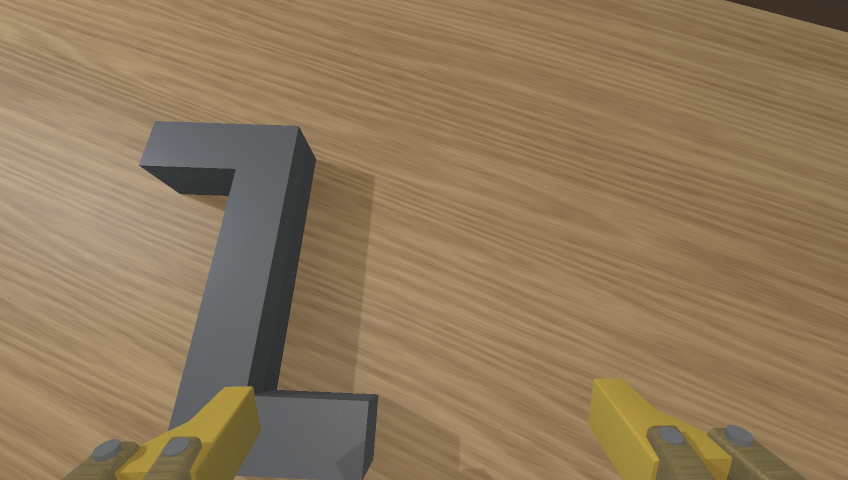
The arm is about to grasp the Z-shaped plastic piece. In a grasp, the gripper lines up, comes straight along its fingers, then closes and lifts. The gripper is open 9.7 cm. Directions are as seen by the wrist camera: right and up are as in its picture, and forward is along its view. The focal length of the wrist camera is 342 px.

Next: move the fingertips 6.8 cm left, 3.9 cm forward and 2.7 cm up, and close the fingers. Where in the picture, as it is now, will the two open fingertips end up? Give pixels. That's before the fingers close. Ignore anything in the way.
(134, 295) and (375, 290)

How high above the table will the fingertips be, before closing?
2.7 cm

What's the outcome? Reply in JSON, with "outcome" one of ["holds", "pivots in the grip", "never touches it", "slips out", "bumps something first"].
{"outcome": "holds"}
